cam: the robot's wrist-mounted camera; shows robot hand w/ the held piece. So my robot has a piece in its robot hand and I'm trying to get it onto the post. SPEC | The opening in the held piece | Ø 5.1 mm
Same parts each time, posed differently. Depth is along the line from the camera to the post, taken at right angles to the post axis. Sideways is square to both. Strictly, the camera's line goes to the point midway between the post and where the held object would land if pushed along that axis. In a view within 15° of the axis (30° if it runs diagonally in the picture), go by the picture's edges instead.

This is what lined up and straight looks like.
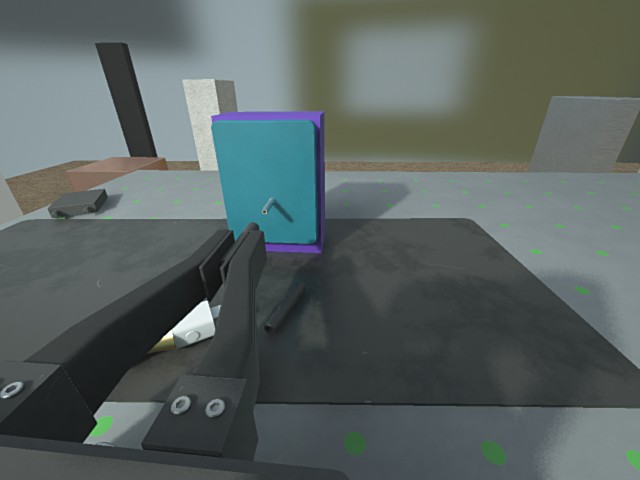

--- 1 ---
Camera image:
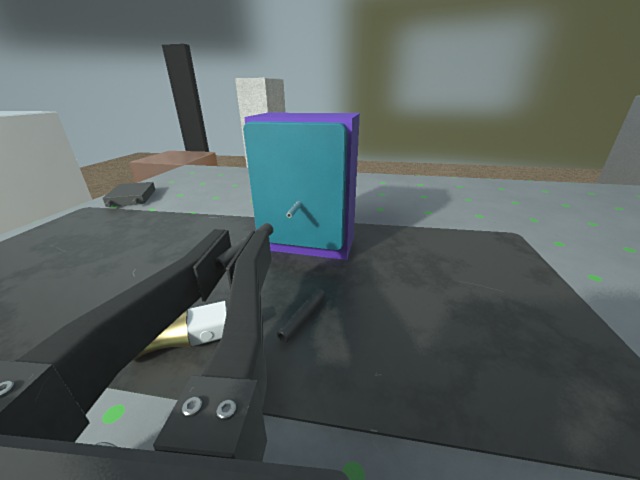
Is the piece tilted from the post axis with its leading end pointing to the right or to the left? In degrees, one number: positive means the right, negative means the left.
6

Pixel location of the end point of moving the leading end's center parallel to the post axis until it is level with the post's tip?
x=283, y=212

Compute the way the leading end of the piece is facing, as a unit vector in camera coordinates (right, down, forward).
[0.39, -0.44, 0.81]

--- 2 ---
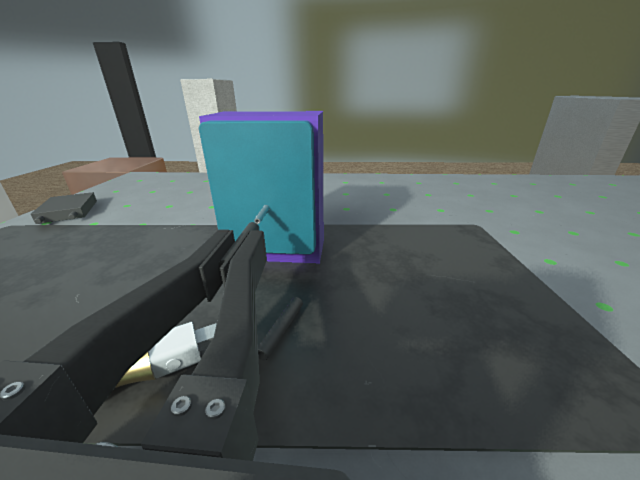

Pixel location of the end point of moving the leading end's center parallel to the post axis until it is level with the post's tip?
x=256, y=223

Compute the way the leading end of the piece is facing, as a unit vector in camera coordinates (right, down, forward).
[0.09, -0.46, 0.88]

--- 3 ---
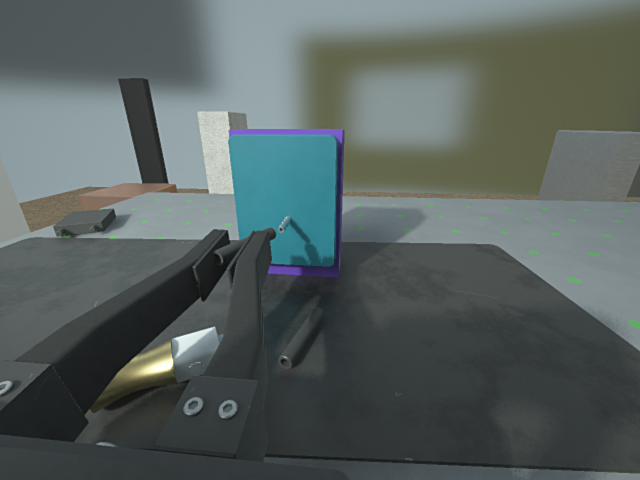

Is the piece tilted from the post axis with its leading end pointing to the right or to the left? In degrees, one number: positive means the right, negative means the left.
20

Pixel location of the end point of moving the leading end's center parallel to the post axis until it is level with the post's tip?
x=275, y=228

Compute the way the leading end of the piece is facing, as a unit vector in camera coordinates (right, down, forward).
[0.45, -0.30, 0.84]

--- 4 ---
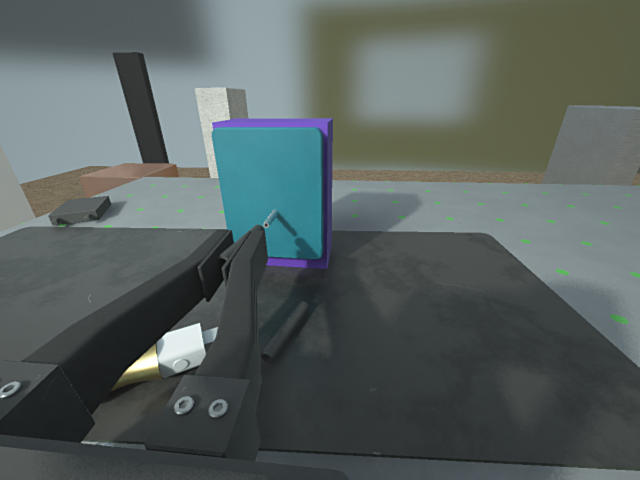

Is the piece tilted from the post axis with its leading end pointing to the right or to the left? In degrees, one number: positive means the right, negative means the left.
4

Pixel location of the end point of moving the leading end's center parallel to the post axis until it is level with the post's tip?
x=263, y=224

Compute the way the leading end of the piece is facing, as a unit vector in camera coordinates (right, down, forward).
[0.20, -0.38, 0.90]

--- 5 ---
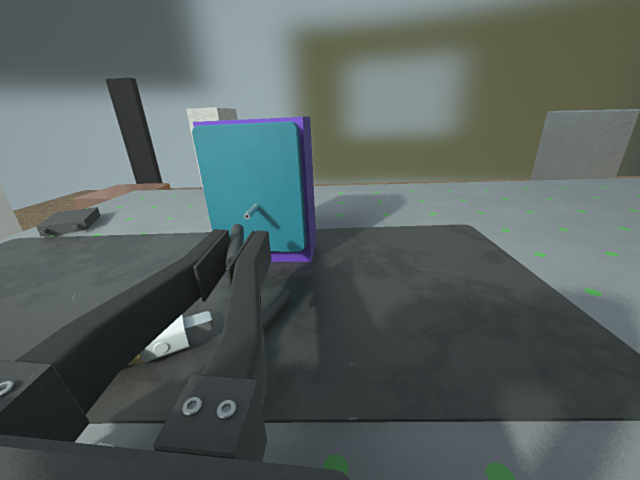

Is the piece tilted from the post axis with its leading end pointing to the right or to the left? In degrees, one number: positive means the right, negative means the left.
-18

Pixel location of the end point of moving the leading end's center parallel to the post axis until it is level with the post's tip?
x=246, y=221

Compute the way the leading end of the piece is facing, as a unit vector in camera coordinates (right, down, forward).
[-0.22, -0.40, 0.89]

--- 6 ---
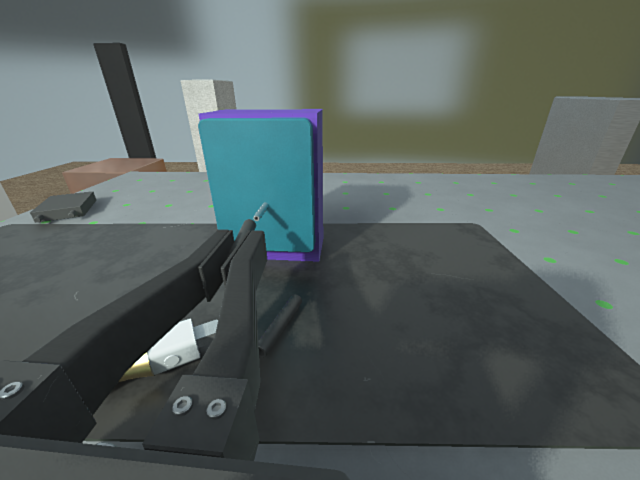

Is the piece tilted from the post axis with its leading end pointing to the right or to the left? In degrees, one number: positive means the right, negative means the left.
-3

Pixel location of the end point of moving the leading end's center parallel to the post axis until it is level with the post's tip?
x=253, y=219

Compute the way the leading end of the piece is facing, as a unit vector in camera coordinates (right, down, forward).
[0.03, -0.56, 0.83]

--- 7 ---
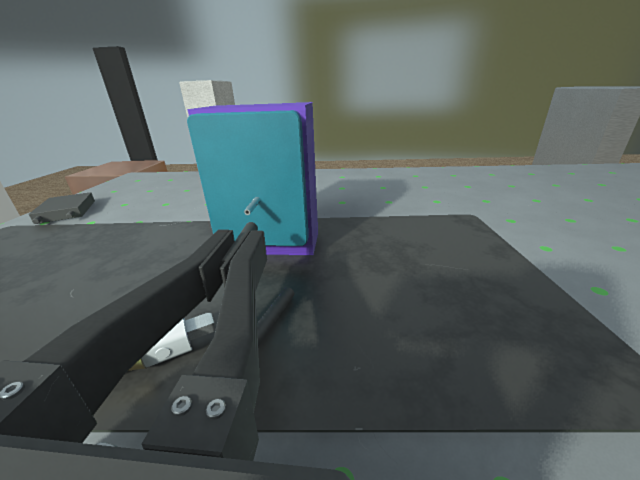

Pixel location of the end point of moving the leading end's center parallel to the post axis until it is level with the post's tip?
x=256, y=221

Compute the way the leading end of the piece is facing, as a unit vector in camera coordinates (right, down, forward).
[0.06, -0.47, 0.88]
